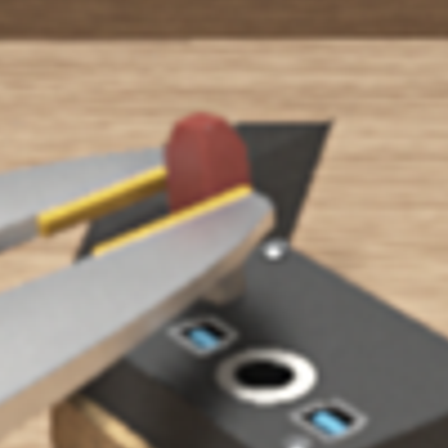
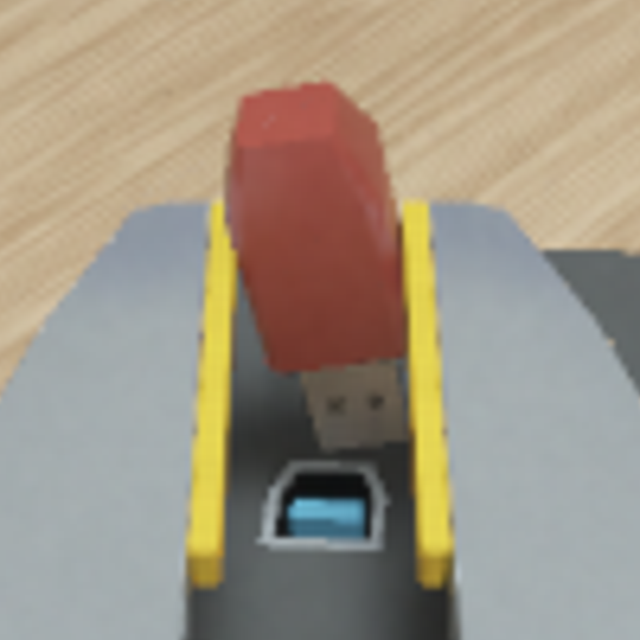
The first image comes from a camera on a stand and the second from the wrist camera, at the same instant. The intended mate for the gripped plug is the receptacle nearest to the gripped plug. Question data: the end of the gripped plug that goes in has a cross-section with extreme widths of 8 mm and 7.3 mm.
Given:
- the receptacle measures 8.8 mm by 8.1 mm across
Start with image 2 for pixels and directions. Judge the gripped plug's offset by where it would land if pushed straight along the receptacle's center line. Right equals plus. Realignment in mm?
-4 mm
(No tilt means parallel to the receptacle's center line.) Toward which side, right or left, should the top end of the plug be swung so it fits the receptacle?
right
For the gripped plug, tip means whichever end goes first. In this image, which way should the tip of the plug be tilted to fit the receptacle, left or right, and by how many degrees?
Left, 8 degrees
